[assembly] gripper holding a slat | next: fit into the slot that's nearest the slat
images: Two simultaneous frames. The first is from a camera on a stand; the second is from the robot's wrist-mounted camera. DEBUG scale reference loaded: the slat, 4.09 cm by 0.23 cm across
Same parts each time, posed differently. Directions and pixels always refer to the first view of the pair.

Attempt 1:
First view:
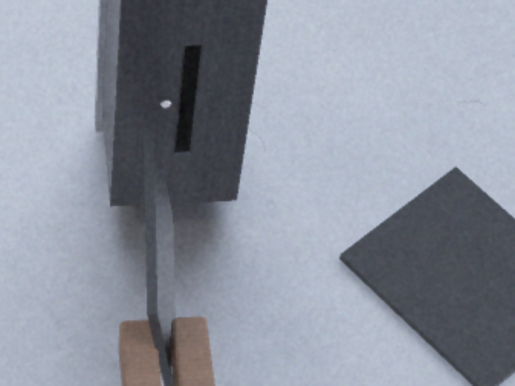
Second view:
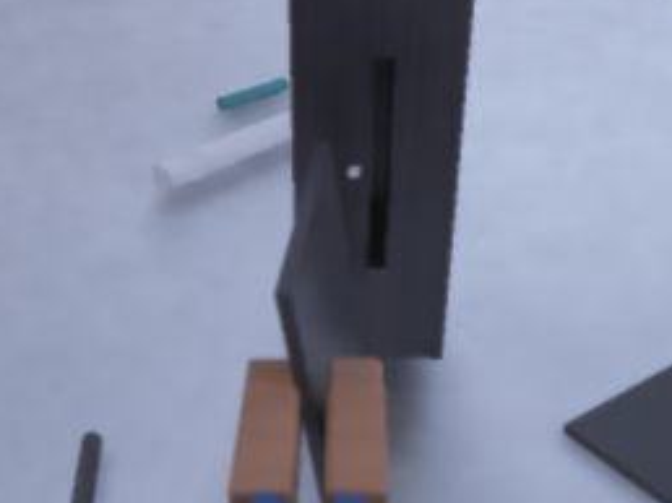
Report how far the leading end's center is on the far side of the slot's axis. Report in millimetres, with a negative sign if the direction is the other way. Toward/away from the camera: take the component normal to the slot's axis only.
9
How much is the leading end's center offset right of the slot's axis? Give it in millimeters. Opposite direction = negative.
-8
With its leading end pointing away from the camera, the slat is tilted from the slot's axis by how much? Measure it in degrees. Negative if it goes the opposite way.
1
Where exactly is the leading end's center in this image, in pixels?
(158, 169)
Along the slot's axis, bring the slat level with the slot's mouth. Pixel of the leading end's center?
(154, 127)
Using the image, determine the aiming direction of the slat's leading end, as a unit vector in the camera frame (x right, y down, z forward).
[0.02, -0.83, 0.56]

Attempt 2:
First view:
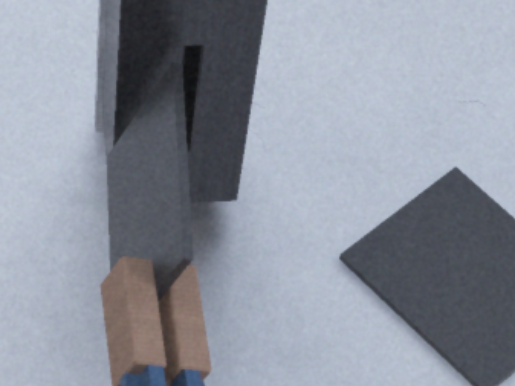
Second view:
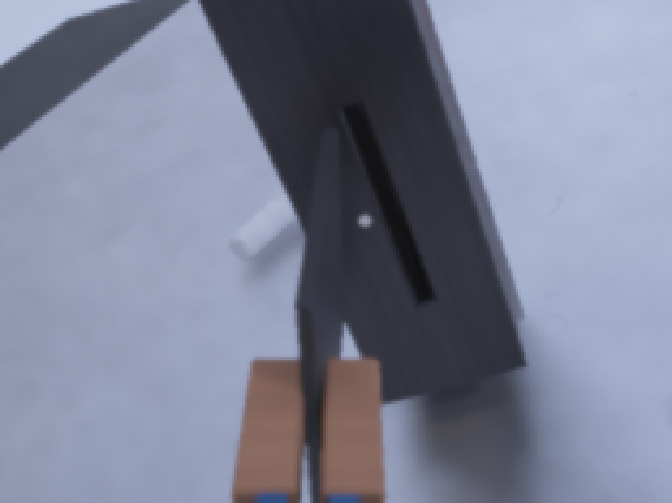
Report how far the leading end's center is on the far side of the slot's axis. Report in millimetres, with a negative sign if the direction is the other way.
-2
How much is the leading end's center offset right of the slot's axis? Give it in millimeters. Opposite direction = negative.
-10
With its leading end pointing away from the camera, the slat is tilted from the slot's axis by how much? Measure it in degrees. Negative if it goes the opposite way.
-1
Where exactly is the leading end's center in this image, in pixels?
(142, 111)
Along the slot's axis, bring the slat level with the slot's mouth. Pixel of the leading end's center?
(141, 102)
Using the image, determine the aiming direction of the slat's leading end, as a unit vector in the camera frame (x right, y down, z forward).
[-0.01, -0.84, 0.54]

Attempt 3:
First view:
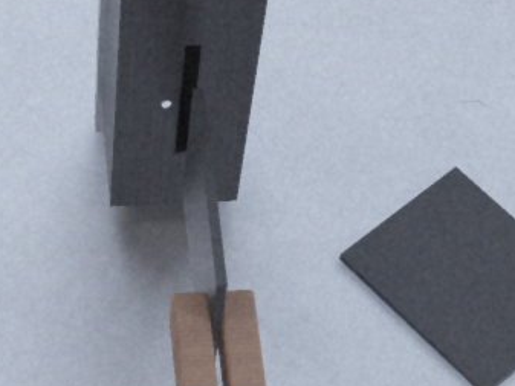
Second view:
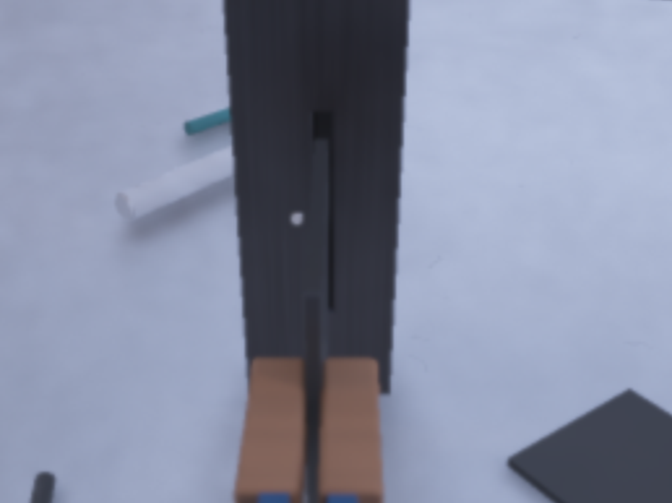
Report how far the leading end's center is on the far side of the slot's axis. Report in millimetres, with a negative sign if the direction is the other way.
0
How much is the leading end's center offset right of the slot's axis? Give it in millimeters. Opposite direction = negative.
0
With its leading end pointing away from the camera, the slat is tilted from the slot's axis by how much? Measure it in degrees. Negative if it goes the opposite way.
0
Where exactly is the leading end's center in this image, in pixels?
(192, 141)
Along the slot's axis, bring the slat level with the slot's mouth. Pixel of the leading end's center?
(188, 102)
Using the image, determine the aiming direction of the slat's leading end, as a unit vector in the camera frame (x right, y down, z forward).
[-0.05, -0.83, 0.56]
